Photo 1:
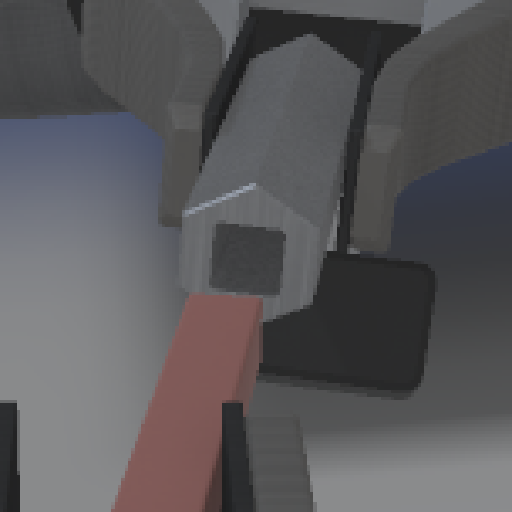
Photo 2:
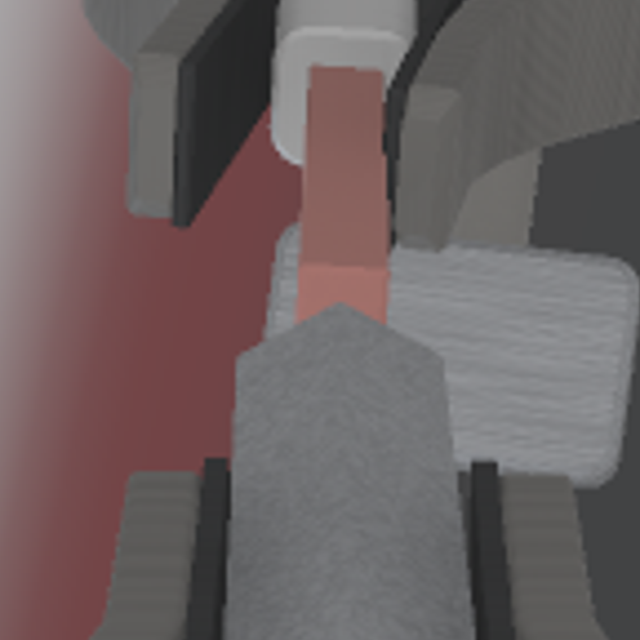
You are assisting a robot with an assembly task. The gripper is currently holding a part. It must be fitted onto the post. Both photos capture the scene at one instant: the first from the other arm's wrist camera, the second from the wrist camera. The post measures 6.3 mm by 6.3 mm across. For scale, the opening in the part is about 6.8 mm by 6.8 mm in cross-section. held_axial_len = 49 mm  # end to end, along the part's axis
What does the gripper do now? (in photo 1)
Roll the part 4° clockwise, as seen from its tail end. Shift the part 0.9 mm toward the viewer. Then slide it straight on.
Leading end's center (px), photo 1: (247,260)
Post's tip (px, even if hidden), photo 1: (224,328)
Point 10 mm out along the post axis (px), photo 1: (238,284)
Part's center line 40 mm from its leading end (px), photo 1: (294,123)
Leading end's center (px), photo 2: (339,407)
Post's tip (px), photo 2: (341,311)
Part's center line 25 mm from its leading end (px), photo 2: (346,600)
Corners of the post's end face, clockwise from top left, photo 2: (305,272), (383,277), (377,349), (300,345)
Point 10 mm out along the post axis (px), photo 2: (341,368)
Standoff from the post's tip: 18.5 mm
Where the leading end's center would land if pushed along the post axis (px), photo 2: (341,298)
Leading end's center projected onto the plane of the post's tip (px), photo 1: (223,338)
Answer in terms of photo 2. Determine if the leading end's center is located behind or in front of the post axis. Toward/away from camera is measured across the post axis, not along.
In front
